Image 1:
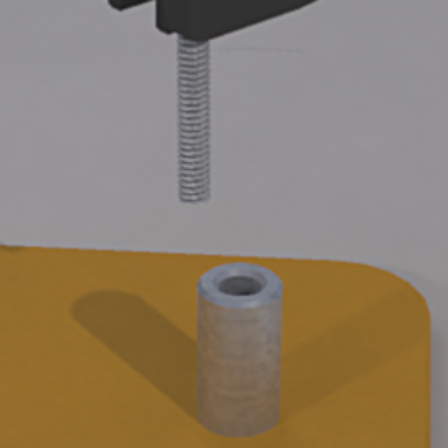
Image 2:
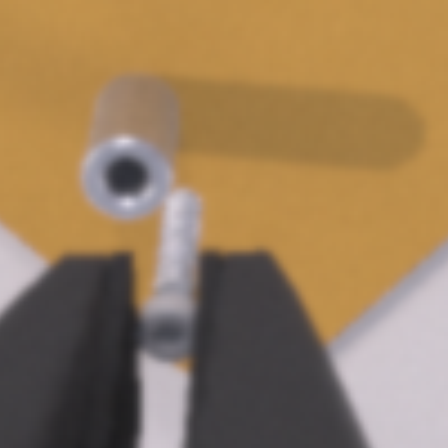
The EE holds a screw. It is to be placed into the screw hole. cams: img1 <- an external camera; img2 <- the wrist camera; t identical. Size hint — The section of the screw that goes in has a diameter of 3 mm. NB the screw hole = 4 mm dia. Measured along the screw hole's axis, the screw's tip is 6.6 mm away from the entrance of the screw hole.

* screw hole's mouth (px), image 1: (239, 282)
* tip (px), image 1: (194, 200)
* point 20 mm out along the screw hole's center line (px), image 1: (242, 81)
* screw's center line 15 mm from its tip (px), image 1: (193, 48)
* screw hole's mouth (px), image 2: (126, 180)
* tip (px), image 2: (183, 205)
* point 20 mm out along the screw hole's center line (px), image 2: (107, 297)
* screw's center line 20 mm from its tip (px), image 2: (170, 327)
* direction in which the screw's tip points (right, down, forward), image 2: [0.00, -0.40, 0.92]
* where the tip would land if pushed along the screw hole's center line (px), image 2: (186, 169)
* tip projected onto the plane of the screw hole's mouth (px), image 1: (194, 263)

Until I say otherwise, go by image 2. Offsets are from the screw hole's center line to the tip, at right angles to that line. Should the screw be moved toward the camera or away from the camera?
away from the camera
